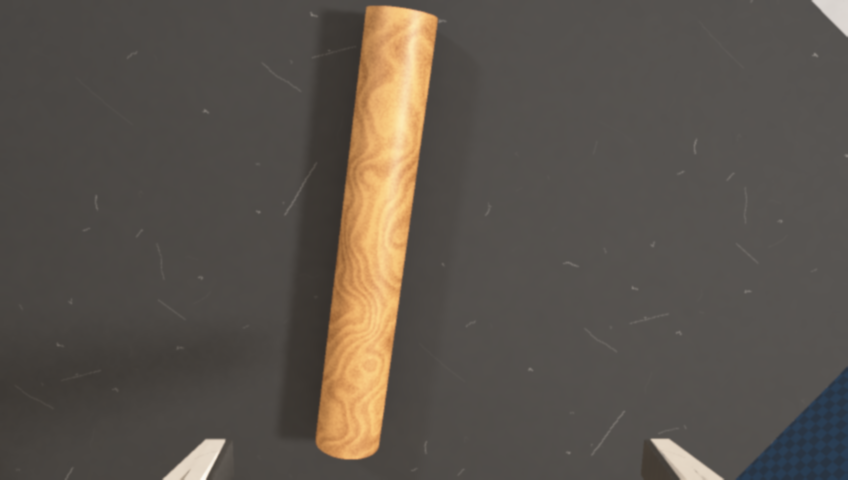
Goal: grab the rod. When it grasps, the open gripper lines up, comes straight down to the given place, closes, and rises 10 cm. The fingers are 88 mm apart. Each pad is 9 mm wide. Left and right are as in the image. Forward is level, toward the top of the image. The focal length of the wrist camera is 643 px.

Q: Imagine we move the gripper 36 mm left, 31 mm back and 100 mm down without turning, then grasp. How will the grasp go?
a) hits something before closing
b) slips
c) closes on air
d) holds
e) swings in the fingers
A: d
